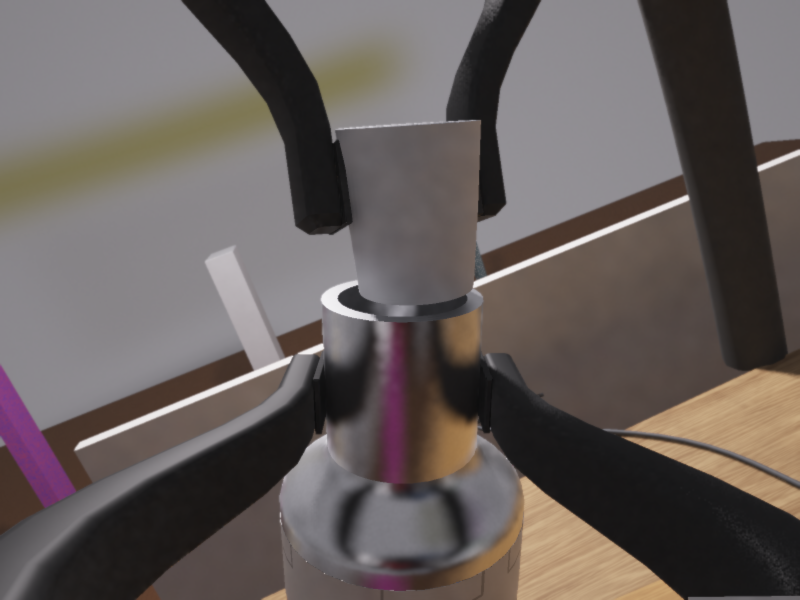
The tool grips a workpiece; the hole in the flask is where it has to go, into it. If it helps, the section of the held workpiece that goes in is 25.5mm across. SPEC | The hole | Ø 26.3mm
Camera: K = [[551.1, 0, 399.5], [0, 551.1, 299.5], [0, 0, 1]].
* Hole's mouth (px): (402, 296)
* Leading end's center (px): (416, 286)
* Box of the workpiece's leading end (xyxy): [359, 271, 473, 305]
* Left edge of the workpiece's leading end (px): (359, 289)
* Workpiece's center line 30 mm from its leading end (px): (408, 133)
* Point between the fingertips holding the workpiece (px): (406, 224)
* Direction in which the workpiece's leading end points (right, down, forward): [0.06, 0.95, 0.32]
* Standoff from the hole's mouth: 1.6 mm
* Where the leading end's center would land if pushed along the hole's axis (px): (416, 294)
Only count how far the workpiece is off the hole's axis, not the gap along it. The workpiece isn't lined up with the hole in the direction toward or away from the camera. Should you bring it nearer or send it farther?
Nearer
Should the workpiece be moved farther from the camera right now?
No
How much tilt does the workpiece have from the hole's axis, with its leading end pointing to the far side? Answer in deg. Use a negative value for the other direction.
2
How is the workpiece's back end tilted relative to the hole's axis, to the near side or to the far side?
Near side
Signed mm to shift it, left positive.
2.8 mm
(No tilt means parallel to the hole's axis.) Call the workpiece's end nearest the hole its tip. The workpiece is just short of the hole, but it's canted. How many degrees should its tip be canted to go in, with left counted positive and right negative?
+4°
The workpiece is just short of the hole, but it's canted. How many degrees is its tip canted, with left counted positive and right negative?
-4°
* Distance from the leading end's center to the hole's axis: 3.2 mm
